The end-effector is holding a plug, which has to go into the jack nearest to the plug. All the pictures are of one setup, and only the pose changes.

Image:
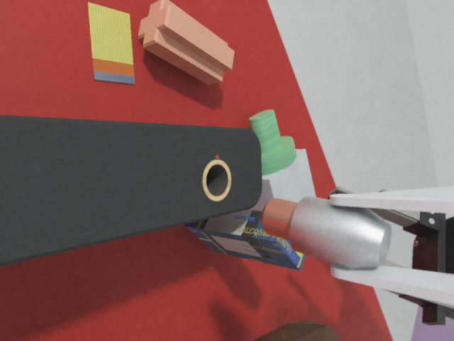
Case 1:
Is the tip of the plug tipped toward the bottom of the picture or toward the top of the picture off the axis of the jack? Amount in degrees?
7° up
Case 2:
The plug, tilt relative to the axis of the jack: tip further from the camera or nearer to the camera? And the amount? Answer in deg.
4° nearer
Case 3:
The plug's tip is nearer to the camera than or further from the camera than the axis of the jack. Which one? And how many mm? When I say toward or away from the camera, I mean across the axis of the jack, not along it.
2.0 mm nearer
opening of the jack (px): (217, 180)
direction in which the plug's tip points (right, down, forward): [-0.78, -0.14, 0.61]

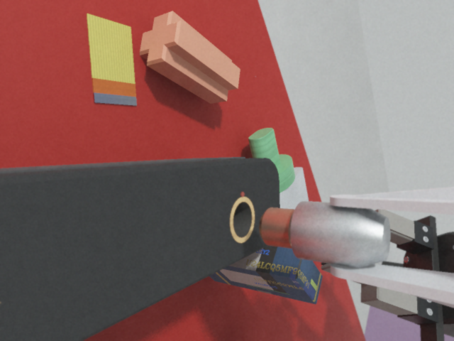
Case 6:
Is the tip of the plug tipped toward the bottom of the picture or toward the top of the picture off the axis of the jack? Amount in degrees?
0°
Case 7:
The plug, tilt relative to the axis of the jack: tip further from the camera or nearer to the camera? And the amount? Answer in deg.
0°
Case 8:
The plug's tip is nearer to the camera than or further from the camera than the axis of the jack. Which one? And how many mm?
2.1 mm nearer
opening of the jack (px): (242, 219)
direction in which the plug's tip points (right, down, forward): [-0.82, 0.00, 0.57]

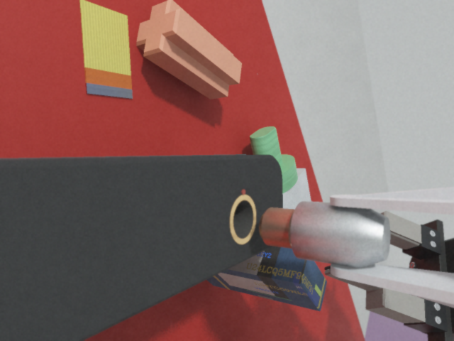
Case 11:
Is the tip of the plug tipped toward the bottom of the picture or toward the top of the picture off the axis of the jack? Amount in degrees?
0°
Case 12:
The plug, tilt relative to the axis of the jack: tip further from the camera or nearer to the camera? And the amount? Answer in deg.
0°
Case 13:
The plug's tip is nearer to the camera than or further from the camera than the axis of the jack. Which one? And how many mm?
5.6 mm further
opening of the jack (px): (243, 219)
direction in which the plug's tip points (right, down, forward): [-0.82, 0.00, 0.57]

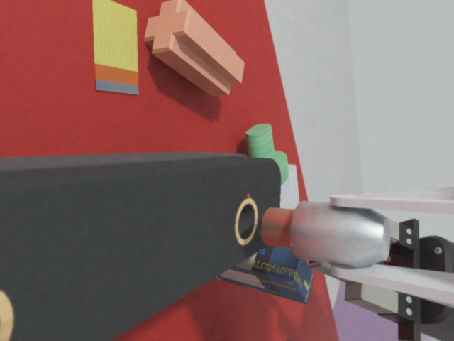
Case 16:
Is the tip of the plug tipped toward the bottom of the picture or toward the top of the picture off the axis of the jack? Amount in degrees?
3° down
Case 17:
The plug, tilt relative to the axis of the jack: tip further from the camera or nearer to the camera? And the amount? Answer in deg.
4° further
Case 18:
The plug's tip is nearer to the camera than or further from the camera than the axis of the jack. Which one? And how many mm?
1.7 mm nearer
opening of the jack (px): (246, 221)
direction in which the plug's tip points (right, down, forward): [-0.82, 0.00, 0.57]

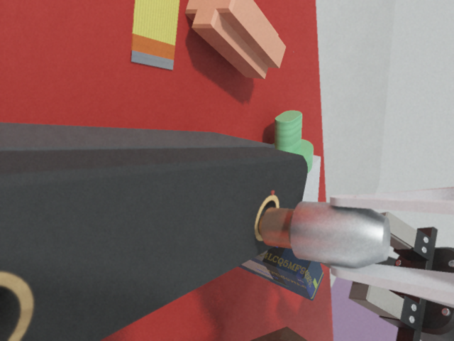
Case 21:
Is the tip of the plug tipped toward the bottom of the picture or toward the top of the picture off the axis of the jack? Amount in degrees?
12° down
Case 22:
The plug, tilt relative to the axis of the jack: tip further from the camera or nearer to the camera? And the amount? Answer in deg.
5° further
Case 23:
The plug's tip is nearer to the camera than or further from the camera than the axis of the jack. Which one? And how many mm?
2.5 mm nearer
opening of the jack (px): (267, 218)
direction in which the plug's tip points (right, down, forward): [-0.82, 0.00, 0.57]

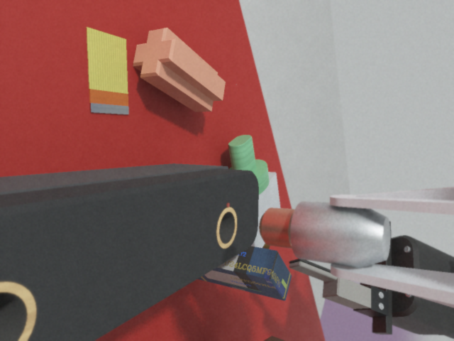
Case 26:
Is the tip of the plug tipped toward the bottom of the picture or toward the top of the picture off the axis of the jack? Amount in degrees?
2° down
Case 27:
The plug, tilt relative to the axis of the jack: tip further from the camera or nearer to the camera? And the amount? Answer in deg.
6° further
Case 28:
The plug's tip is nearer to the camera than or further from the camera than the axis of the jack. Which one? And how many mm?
14.3 mm nearer
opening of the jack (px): (227, 227)
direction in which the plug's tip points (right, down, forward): [-0.82, 0.00, 0.57]

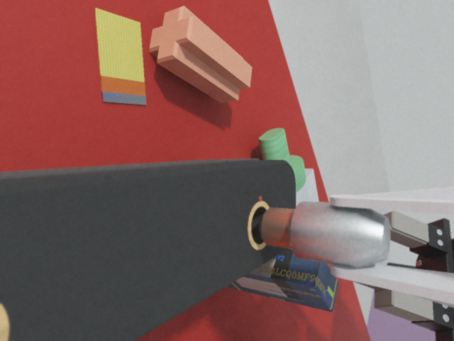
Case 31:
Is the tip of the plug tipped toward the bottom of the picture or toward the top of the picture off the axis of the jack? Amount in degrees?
0°
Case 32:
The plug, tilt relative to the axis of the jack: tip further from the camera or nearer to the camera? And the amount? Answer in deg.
0°
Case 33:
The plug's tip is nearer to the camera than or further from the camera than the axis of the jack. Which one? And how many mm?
0.0 mm
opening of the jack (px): (260, 225)
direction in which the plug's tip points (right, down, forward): [-0.82, 0.00, 0.57]

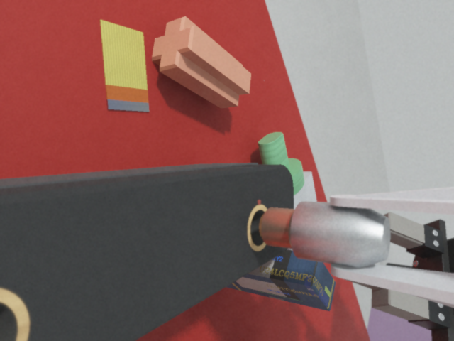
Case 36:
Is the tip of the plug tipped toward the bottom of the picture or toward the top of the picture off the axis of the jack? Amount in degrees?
0°
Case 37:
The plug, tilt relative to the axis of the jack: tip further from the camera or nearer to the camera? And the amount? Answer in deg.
0°
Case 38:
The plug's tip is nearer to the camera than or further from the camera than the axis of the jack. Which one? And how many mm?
4.9 mm nearer
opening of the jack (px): (259, 227)
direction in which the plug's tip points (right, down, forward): [-0.82, 0.00, 0.57]
